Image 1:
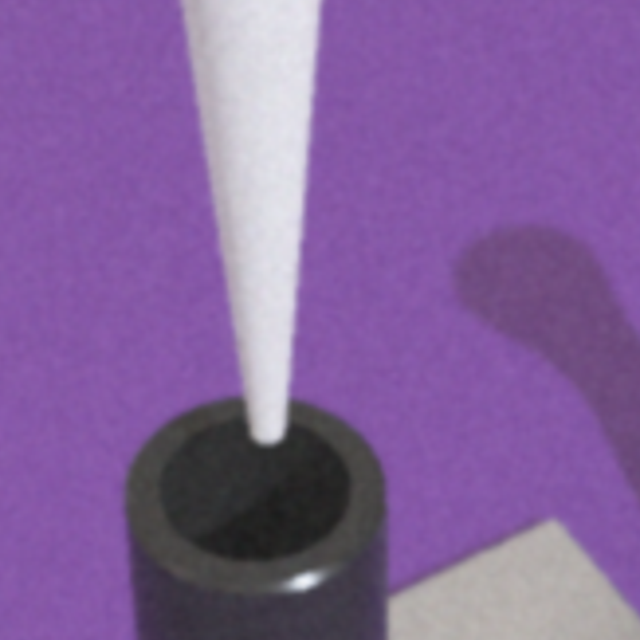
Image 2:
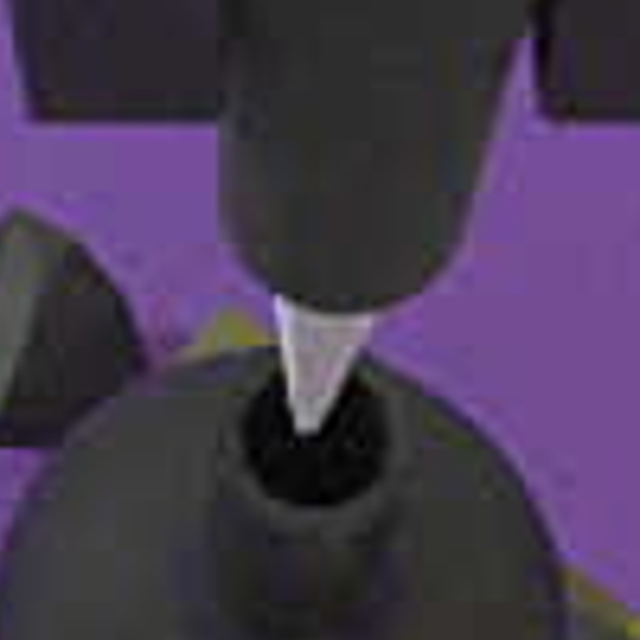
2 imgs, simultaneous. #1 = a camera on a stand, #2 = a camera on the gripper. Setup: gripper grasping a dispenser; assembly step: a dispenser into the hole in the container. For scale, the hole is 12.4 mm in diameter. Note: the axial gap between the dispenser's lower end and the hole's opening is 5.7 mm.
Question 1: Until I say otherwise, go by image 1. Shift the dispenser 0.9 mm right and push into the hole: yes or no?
No. That move goes the wrong way. Move the dispenser 0.9 mm left. Then guide it straight in.
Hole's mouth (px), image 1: (255, 488)
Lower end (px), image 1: (267, 430)
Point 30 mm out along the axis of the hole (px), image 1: (238, 143)
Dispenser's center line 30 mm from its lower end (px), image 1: (253, 73)
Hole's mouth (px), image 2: (316, 435)
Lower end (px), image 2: (307, 420)
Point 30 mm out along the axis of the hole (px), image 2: (336, 328)
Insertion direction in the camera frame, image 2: [-0.05, 0.29, 0.95]
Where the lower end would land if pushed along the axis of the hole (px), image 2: (304, 438)
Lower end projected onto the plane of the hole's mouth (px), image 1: (270, 490)
